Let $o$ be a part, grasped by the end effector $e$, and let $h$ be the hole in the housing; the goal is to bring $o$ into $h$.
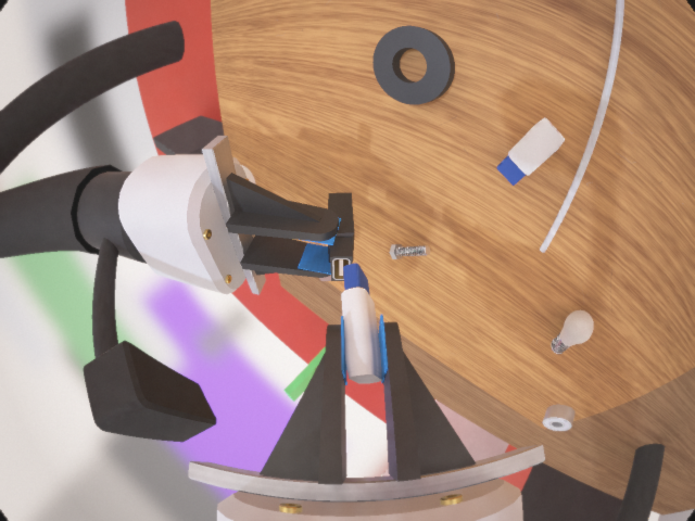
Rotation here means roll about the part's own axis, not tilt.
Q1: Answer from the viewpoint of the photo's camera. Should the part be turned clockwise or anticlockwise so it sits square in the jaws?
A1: clockwise

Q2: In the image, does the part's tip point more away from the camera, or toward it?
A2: away

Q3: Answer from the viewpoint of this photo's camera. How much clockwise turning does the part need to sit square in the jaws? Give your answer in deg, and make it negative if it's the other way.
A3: 18

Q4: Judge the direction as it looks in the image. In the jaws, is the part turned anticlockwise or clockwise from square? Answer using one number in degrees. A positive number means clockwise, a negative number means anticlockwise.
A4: -18
